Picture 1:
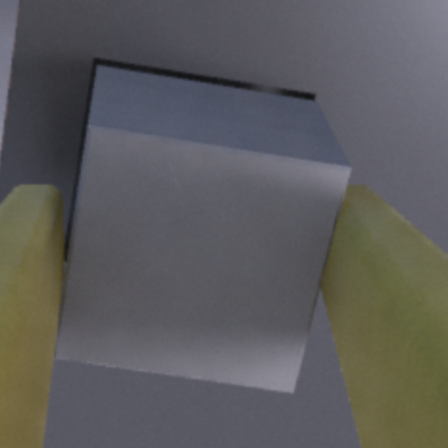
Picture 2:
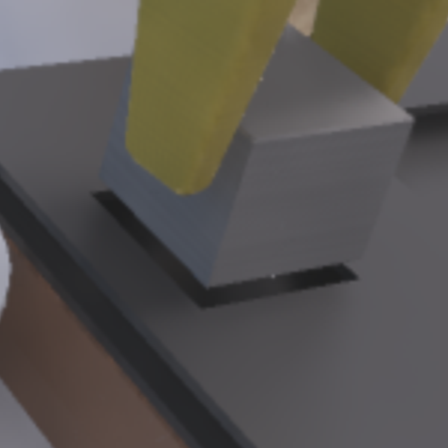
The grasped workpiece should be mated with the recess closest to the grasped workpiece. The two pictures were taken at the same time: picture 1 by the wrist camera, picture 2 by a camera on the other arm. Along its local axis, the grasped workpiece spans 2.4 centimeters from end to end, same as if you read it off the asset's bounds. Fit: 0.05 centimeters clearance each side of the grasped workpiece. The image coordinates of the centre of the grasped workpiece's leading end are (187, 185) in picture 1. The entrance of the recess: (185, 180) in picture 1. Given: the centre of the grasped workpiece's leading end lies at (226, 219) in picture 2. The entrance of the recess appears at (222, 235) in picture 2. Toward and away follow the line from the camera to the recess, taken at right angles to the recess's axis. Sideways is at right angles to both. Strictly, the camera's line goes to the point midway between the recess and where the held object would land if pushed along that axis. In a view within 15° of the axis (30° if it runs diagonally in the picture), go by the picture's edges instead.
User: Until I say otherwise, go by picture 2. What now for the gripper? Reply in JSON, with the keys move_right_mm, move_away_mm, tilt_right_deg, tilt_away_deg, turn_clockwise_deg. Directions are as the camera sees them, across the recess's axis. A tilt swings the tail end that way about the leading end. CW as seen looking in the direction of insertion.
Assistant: {"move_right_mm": 0.1, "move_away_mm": -0.3, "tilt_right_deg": 0, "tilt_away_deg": 0, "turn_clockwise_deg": 0}

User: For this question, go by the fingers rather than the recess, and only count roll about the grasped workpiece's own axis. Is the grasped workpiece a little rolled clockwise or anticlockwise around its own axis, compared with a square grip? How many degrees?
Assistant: Clockwise, 9.6°
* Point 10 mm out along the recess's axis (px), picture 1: (188, 209)
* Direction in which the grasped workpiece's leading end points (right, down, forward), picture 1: [0.00, -0.38, 0.92]
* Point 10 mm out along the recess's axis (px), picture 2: (240, 178)
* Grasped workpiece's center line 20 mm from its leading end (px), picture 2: (264, 102)
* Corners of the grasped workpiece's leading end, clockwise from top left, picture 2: (101, 180), (244, 159), (356, 260), (206, 287)
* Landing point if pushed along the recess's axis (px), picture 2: (222, 233)
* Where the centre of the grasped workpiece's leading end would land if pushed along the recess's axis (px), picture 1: (187, 178)
